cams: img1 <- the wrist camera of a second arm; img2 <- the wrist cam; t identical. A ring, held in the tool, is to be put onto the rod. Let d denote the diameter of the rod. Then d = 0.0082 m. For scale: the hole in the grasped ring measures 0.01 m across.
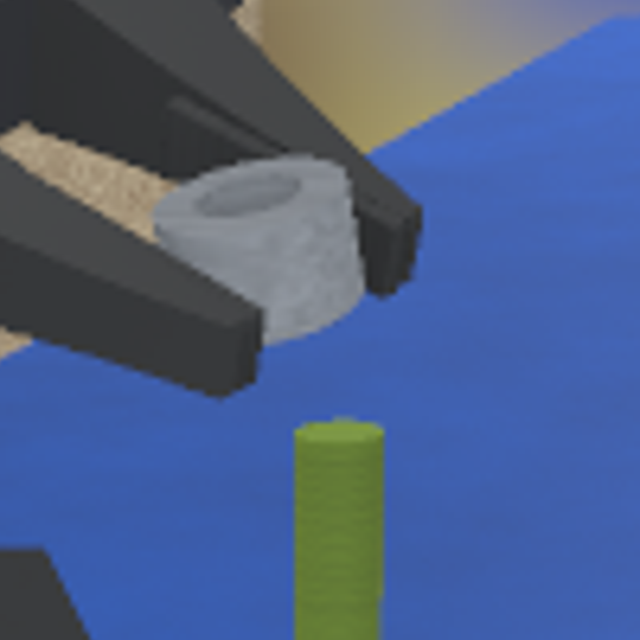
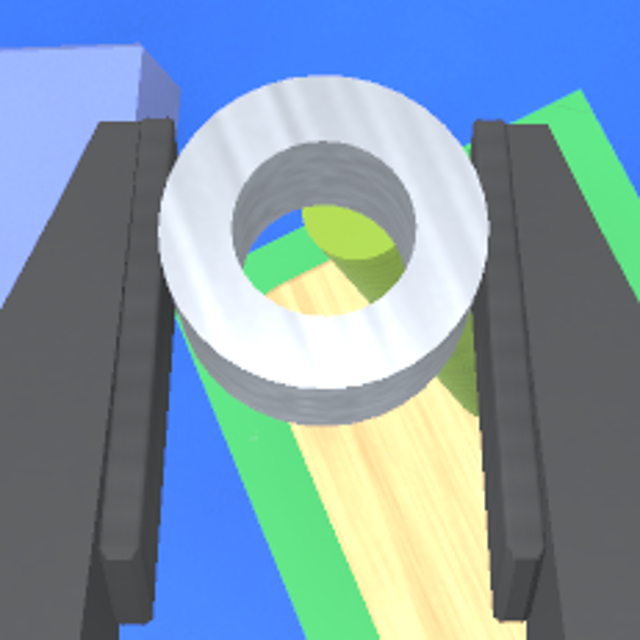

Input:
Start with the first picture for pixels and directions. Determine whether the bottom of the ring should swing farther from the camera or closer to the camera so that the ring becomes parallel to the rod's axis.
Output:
closer
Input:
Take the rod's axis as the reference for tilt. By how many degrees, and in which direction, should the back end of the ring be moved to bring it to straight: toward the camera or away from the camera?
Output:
11°, away from the camera
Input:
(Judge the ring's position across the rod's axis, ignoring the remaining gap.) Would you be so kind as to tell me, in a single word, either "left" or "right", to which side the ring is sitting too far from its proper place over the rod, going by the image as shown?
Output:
left
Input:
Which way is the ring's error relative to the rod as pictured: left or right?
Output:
Left
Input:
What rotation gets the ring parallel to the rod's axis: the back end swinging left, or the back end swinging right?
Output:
right
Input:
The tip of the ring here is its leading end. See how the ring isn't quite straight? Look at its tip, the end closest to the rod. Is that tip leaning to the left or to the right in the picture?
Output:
Right
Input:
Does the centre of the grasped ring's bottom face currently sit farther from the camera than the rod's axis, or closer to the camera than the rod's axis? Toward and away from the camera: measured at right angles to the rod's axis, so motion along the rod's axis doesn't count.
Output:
farther
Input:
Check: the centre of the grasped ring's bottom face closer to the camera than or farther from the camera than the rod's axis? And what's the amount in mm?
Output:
farther, 5.5 mm
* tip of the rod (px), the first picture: [339, 431]
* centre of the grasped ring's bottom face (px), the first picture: [268, 307]
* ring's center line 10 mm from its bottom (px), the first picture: [250, 208]
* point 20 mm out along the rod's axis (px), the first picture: [340, 215]
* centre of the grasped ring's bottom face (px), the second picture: [324, 283]
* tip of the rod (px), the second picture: [359, 202]
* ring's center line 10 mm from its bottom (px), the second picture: [324, 233]
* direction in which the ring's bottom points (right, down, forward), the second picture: [-0.04, 0.29, 0.96]
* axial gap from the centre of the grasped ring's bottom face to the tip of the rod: 10.6 mm
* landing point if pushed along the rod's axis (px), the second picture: [362, 323]
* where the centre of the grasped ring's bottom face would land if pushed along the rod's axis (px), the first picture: [268, 418]
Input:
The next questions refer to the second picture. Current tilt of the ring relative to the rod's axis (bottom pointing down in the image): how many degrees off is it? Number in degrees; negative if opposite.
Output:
1
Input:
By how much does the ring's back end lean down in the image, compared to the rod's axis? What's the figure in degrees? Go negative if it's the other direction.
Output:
-1
